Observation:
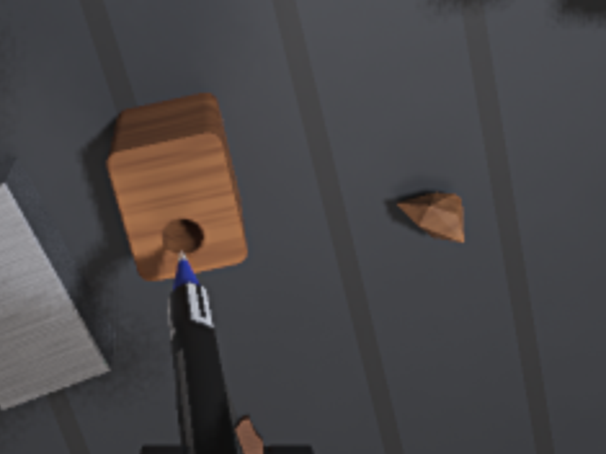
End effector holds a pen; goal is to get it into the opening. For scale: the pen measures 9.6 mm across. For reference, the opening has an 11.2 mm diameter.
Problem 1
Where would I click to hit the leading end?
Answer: [181, 253]
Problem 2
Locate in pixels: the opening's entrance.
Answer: [182, 238]
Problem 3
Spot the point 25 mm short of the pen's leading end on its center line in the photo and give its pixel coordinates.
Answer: [189, 313]
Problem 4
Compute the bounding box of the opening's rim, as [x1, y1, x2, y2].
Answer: [161, 220, 203, 256]
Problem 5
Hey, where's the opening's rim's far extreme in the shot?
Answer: [182, 256]
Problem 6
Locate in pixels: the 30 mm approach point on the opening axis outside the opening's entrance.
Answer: [181, 314]
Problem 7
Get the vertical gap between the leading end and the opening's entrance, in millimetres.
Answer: 9.8
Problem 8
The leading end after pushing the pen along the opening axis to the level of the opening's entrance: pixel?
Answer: [181, 231]
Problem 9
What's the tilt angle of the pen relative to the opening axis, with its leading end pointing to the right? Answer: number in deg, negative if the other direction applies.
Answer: -5
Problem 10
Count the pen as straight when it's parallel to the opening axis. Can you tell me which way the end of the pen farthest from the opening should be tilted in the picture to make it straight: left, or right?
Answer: Left
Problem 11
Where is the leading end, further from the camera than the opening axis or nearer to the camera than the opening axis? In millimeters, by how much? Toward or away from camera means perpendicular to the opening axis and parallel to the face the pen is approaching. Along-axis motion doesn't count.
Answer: 2.1 mm nearer
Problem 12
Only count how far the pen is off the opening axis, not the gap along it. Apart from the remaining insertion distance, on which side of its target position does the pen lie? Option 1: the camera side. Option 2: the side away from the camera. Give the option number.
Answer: 1
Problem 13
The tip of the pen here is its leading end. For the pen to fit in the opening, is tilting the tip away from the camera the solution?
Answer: No
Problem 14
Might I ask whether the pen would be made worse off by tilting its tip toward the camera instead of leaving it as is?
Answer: No
